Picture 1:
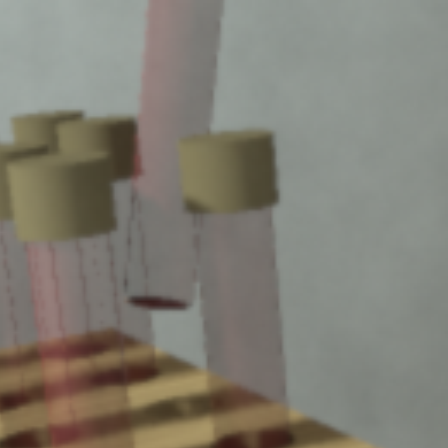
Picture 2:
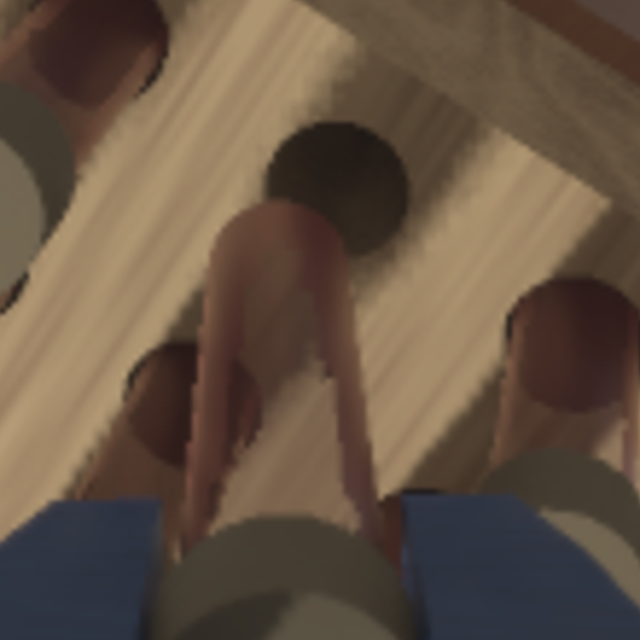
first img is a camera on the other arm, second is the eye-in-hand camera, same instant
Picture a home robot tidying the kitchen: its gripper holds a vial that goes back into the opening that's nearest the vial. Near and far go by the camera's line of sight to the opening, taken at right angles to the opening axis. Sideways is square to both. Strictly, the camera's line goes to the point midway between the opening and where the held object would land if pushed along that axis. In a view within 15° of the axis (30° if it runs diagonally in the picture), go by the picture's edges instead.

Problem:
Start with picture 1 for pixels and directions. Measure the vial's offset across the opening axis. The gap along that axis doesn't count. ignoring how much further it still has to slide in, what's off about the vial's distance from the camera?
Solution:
it's too far
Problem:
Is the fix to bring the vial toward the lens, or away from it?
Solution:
Toward the lens, 1.2 mm.
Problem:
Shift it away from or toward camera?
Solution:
Toward
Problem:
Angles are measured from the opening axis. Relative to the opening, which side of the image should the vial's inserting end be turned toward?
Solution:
Right
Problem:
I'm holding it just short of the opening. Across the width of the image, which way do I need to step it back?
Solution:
To the right.
